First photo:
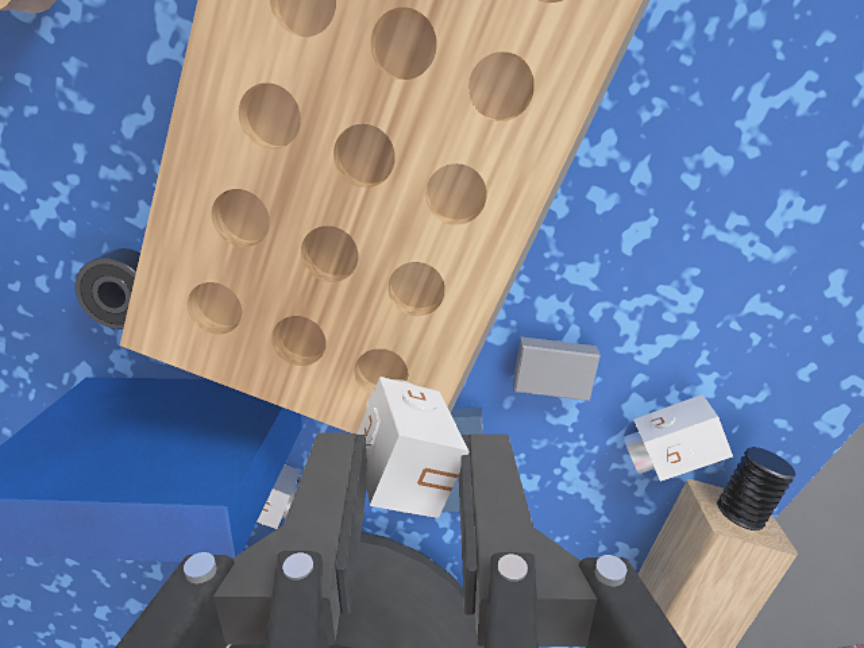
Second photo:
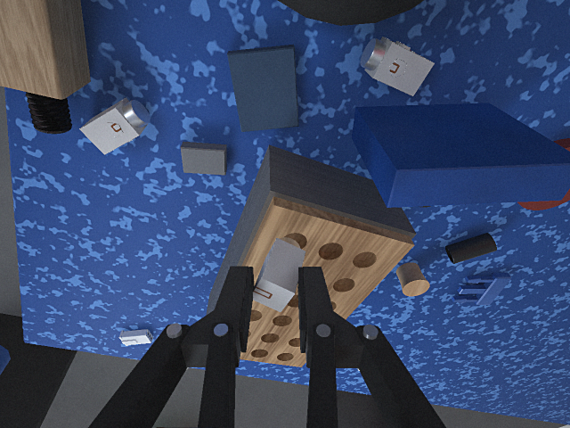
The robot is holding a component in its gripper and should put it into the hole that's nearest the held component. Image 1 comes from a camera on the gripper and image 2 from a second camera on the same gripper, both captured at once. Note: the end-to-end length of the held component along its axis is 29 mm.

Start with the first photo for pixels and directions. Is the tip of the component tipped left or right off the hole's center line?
Left

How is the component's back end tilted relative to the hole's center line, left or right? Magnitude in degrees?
16 deg right

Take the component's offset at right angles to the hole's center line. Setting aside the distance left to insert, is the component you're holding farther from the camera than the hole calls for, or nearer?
Farther
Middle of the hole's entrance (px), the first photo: (381, 373)
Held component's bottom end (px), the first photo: (393, 402)
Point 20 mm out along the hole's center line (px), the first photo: (368, 415)
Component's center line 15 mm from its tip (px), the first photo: (405, 437)
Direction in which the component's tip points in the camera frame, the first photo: [-0.23, -0.38, 0.90]
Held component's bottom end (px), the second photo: (287, 246)
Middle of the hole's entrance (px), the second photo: (294, 242)
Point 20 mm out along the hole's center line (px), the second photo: (297, 272)
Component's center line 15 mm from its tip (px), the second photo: (280, 269)
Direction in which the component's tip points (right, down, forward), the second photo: [0.23, -0.60, 0.76]
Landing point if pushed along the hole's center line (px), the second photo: (286, 236)
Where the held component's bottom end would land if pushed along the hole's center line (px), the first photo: (397, 388)

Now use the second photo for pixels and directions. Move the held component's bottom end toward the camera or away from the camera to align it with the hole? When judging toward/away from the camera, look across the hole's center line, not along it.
Away

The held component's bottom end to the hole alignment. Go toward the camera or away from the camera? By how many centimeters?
0.44 cm away
